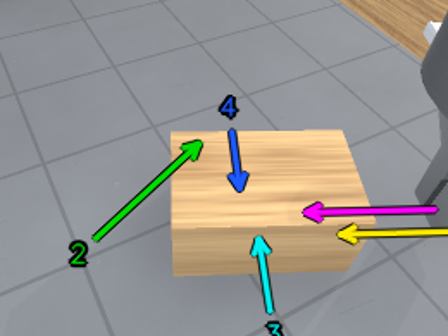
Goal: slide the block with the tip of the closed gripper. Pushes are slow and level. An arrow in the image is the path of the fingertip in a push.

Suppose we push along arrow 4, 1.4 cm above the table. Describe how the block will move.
It slides, and turns counterclockwise by about 5° (seen from above).
